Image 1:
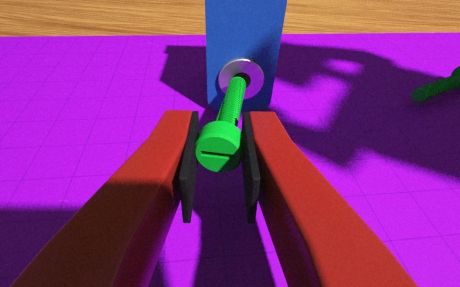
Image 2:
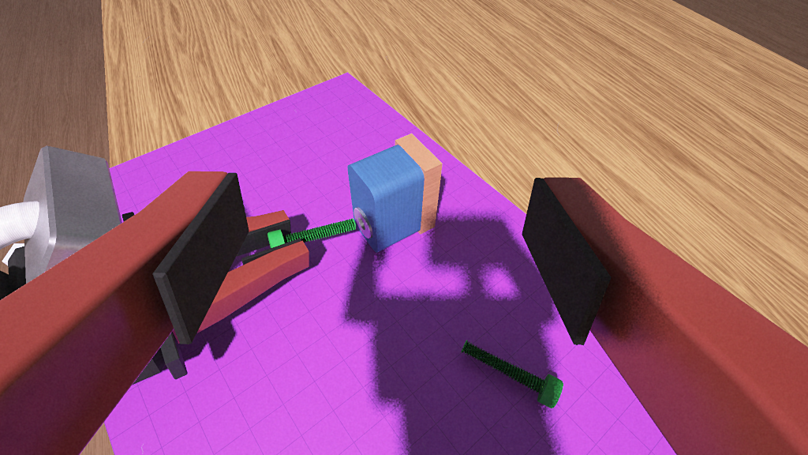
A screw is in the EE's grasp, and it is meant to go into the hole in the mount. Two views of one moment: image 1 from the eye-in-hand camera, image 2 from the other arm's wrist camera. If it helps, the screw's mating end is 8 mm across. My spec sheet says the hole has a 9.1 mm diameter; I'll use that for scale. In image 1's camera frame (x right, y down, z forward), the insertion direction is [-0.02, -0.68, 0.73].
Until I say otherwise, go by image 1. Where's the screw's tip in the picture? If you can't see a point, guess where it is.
(237, 84)
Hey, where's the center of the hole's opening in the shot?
(241, 81)
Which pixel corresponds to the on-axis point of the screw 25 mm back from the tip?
(230, 110)
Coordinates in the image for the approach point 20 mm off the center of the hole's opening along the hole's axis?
(243, 105)
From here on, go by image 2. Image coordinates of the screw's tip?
(354, 223)
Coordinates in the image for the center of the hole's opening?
(361, 223)
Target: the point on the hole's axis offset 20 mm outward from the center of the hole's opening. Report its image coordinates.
(333, 237)
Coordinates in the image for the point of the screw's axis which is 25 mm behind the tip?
(316, 233)
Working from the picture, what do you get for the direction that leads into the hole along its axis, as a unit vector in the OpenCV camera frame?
[0.84, -0.42, 0.34]
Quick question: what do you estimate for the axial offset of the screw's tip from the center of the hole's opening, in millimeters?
4.4 mm
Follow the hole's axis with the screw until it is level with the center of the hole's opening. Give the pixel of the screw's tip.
(360, 221)
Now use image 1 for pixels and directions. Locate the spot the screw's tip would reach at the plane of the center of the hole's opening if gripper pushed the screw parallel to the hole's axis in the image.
(237, 79)
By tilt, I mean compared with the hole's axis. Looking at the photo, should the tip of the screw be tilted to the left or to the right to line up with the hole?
To the left.
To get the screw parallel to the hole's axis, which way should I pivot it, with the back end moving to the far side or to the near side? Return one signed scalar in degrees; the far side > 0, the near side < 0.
8
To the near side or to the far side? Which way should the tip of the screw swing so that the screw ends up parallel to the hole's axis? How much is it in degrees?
Near side, 8°
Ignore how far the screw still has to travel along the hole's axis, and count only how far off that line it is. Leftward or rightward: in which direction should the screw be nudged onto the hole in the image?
Rightward
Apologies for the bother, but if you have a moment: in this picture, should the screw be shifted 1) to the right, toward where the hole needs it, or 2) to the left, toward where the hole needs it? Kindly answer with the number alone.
1
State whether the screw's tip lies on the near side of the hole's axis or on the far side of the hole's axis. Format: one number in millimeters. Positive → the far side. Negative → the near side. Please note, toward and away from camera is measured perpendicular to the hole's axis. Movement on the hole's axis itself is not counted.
-1.0
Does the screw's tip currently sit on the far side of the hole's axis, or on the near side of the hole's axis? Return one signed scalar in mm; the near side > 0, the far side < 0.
1.0
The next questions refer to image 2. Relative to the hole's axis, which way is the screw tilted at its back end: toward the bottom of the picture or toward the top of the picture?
Up
